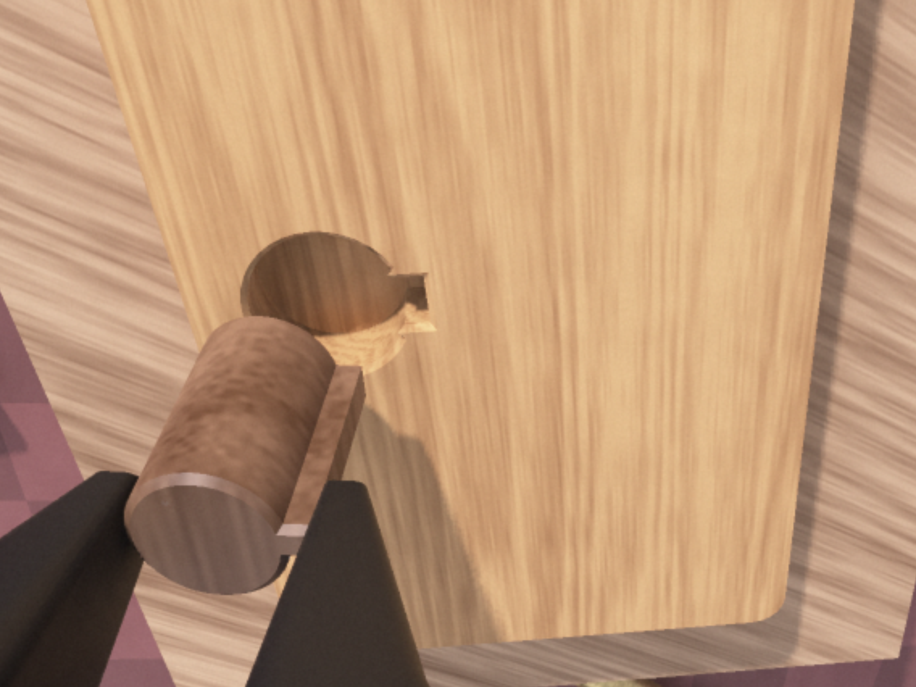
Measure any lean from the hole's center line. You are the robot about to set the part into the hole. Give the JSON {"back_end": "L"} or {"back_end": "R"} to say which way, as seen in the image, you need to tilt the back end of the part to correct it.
{"back_end": "R"}

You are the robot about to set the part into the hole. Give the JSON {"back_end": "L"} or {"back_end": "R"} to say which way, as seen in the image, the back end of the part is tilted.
{"back_end": "L"}

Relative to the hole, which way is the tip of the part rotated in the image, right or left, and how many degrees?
Right, 6 degrees

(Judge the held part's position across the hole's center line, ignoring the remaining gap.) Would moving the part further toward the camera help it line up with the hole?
Yes

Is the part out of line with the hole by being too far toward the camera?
No

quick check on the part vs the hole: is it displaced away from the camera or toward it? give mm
away from the camera, 5.6 mm

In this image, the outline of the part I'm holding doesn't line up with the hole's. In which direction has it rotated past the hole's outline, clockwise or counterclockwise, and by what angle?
Clockwise, 3°.

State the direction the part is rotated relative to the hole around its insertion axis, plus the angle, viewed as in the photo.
clockwise, 3°

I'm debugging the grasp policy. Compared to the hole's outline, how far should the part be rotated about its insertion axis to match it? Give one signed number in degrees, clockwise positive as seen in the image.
-3°

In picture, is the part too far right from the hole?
No

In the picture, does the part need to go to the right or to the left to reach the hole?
It needs to go to the right.
